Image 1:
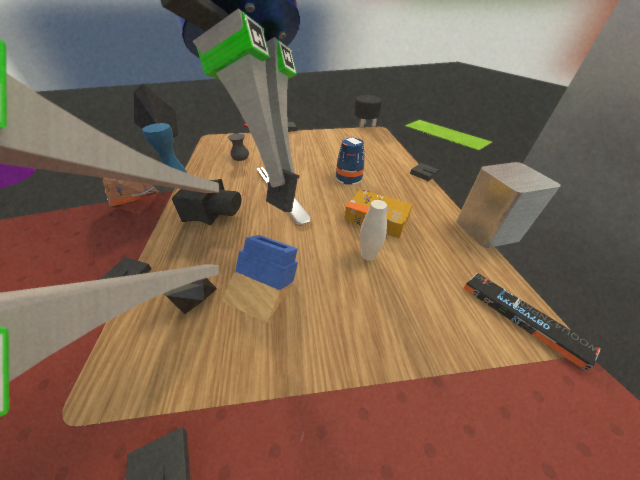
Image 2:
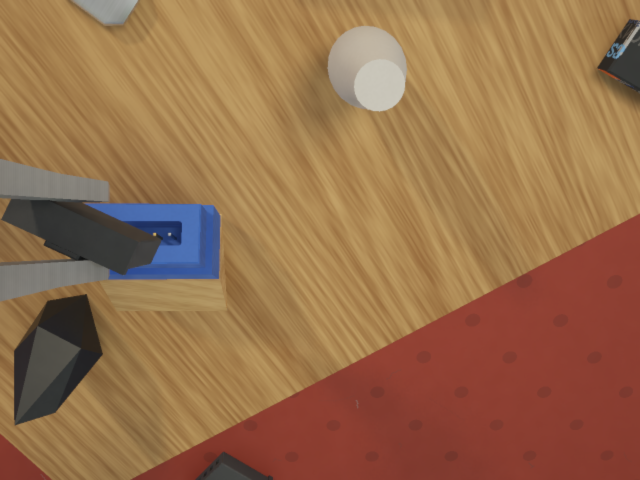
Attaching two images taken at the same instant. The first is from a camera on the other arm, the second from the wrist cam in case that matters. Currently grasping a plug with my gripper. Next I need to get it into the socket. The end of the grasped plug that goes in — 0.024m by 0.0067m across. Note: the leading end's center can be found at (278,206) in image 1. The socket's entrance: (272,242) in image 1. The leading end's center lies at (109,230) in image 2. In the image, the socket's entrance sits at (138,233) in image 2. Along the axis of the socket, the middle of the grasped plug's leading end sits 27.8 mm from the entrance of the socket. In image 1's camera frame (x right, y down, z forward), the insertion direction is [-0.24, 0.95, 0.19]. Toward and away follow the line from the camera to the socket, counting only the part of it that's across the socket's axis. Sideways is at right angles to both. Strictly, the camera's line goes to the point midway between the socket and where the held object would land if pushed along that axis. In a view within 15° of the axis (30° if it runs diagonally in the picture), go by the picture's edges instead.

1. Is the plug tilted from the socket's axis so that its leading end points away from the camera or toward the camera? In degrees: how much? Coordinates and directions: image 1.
Away, 9 degrees
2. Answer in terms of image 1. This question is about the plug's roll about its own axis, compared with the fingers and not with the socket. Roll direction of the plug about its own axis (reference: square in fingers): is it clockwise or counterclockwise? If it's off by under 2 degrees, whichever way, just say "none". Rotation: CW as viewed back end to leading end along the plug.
Clockwise
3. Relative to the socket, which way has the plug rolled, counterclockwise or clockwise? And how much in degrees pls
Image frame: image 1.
Clockwise, 25 degrees
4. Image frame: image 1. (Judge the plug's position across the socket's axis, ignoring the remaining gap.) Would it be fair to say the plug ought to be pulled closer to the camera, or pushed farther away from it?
pushed
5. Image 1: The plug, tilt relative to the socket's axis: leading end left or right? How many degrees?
Right, 4 degrees
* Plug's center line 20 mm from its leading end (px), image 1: (282,178)
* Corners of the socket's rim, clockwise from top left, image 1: (255,238), (261,237), (288,247), (284,248)
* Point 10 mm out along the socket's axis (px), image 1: (275,229)
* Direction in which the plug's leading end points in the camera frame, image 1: [-0.19, 0.92, 0.35]
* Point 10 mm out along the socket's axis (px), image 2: (128,227)
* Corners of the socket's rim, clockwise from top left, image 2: (96,221), (182,221), (181,245), (94,245)
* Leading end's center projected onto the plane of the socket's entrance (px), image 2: (141,247)
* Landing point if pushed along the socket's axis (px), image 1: (270,243)
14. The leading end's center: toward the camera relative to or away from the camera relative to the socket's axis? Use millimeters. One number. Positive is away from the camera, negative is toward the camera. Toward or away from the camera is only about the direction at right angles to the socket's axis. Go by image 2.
-3
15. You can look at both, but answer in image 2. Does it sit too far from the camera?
No.
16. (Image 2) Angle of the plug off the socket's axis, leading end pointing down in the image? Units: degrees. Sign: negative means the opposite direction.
-8
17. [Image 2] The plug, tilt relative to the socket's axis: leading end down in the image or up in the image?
Up
